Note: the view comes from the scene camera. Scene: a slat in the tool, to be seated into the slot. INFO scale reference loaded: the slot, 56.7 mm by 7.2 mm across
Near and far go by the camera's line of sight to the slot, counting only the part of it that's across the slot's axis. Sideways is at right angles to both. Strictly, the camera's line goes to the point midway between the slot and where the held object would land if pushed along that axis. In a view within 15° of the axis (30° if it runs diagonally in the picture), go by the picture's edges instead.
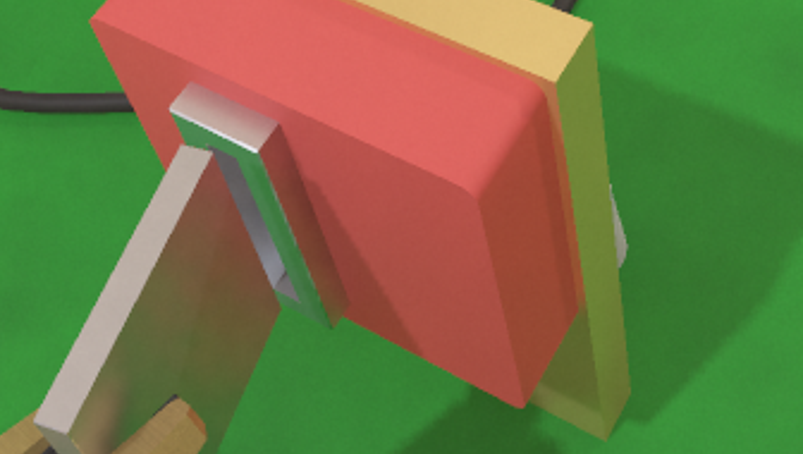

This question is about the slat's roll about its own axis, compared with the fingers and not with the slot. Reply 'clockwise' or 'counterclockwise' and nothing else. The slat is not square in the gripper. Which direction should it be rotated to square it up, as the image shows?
counterclockwise
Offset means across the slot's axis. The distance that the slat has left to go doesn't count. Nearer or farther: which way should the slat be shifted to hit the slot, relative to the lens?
Farther
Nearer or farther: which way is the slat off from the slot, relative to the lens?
Nearer
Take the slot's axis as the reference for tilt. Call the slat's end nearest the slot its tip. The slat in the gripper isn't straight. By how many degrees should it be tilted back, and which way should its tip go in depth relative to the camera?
6.3°, tip toward the camera
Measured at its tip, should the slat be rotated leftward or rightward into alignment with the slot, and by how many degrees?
Rightward, 10.0°
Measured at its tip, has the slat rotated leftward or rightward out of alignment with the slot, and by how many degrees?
Leftward, 10.0°
